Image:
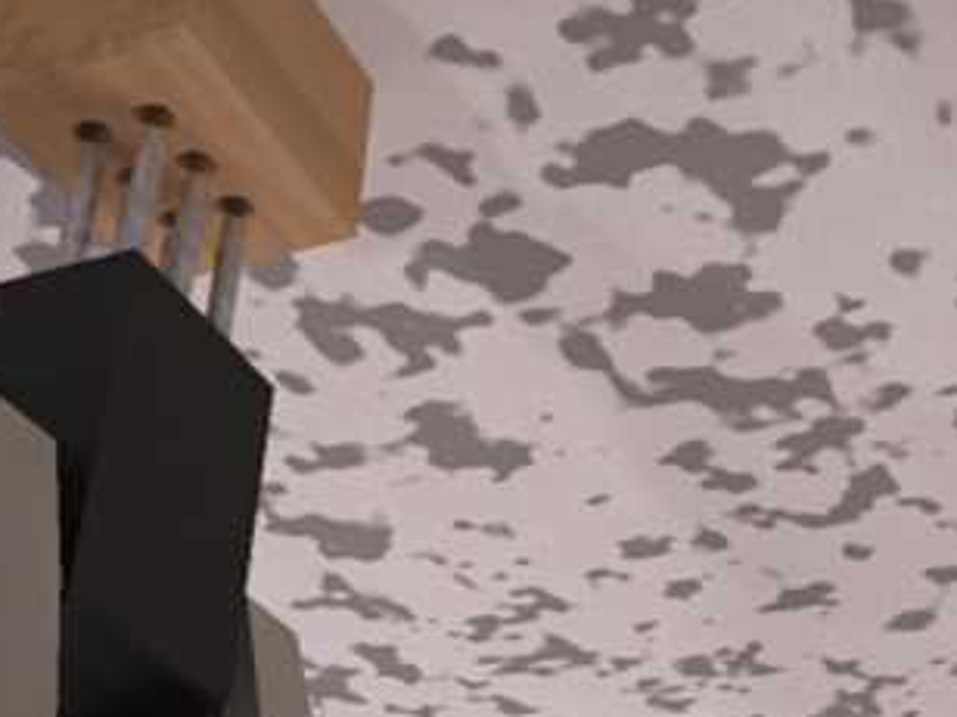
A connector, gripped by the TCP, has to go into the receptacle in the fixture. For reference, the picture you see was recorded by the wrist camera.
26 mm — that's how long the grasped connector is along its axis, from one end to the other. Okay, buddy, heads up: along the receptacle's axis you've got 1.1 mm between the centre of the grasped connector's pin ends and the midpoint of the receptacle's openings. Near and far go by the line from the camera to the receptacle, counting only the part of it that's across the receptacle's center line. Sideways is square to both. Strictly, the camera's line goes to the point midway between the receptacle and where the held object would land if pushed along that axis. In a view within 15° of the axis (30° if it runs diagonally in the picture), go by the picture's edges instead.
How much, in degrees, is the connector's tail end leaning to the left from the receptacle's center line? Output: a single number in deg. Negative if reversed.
0
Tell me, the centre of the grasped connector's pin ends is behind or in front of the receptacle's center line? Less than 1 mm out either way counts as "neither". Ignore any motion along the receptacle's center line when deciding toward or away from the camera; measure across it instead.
neither
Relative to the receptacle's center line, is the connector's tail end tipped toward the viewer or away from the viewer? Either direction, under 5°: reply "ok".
ok
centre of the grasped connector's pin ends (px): (166, 190)
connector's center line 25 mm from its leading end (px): (79, 638)
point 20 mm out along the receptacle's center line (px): (100, 515)
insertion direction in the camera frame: [0.00, -0.87, 0.49]
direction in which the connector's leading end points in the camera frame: [0.00, -0.87, 0.49]
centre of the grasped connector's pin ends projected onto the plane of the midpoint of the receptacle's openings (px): (169, 172)
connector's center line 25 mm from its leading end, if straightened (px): (79, 638)
